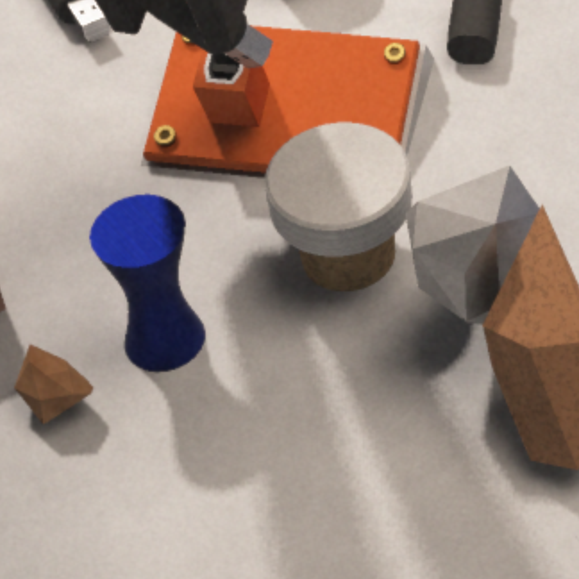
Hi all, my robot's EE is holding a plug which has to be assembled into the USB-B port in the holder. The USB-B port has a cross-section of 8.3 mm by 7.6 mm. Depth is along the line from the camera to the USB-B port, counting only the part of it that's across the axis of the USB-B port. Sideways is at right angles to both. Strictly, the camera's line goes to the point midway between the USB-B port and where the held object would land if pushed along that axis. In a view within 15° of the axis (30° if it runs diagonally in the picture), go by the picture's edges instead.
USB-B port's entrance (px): [223, 66]
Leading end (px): [259, 55]
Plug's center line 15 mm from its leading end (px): [219, 28]
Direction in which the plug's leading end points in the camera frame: [0.60, 0.49, 0.64]
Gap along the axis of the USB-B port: 5 mm
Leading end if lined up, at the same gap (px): [219, 57]
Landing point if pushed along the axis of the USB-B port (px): [263, 65]

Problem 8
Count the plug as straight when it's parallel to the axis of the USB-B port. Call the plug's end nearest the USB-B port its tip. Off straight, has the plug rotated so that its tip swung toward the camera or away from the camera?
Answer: Toward the camera

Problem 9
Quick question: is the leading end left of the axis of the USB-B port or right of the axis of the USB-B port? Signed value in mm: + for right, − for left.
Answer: +10

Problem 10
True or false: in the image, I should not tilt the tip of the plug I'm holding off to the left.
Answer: False

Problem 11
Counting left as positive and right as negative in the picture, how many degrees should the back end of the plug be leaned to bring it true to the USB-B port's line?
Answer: -27°
